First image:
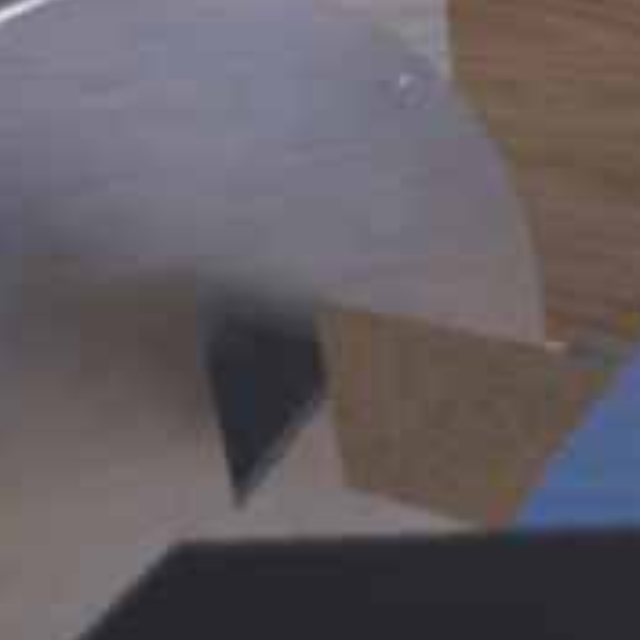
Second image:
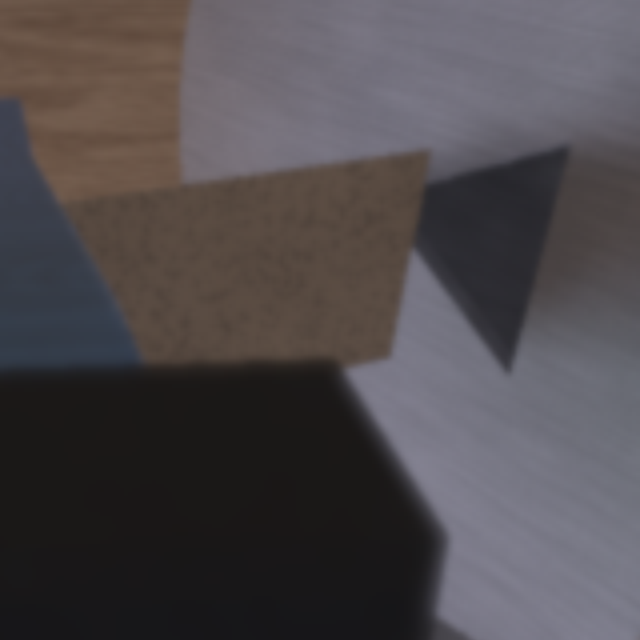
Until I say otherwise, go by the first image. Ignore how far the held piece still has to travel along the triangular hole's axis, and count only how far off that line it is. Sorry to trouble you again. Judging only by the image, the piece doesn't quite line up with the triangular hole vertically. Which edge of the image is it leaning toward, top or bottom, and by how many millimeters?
Top, 7 mm

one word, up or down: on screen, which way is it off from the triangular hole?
up

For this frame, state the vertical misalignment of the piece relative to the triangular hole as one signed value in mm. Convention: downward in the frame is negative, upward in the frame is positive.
+7 mm

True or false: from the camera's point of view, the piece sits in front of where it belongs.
False

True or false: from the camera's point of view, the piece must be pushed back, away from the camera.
False
